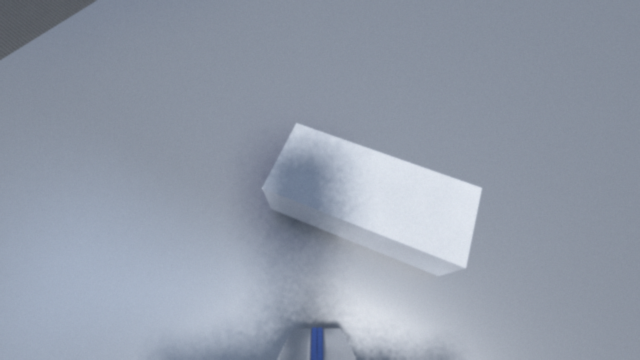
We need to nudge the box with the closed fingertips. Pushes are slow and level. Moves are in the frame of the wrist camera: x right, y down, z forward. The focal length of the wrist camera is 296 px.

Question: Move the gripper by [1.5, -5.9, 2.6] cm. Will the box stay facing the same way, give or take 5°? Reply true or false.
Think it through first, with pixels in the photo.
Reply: The push goes from [317, 334] to [348, 178].
In the photo, it goes mostly up.
The center of mass is at [367, 199]. Projected to the push's height, it's at [364, 205].
The push's line passes left of the center of mass.
Pushing up, left of the center of mass, turns it clockwise.
Answer: false
